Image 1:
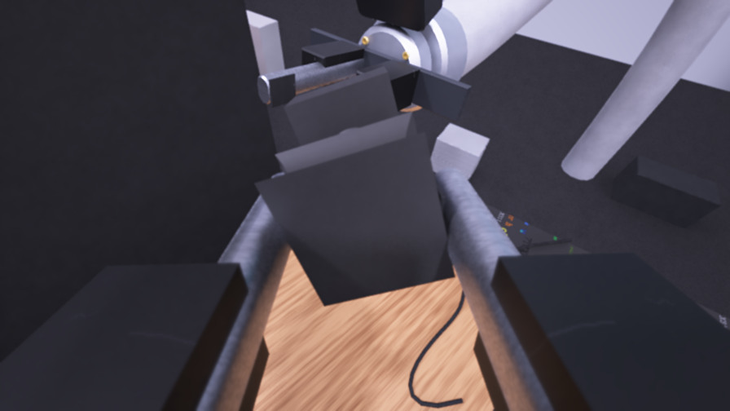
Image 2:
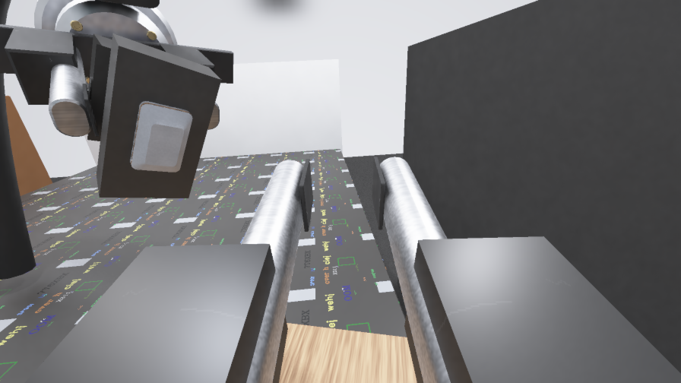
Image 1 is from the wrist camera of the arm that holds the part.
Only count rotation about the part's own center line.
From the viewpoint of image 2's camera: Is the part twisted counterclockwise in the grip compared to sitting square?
No
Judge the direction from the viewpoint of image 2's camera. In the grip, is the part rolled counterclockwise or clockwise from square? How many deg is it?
Clockwise, 16 deg
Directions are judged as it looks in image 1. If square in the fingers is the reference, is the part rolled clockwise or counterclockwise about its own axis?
Counterclockwise
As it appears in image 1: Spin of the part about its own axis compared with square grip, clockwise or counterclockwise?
Counterclockwise
